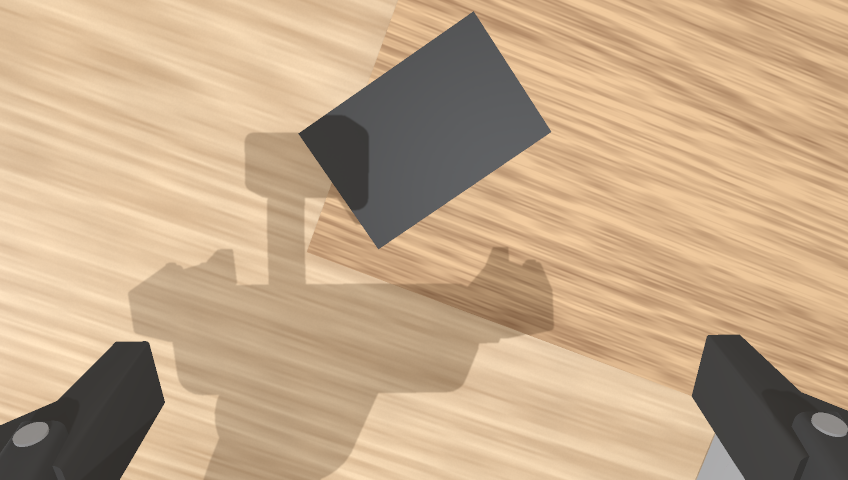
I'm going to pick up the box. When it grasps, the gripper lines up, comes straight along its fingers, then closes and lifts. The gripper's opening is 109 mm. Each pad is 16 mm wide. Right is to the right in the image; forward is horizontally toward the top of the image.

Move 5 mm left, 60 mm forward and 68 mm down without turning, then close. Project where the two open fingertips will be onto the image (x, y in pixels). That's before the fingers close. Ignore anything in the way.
[232, 111] and [584, 108]

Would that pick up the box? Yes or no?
Yes
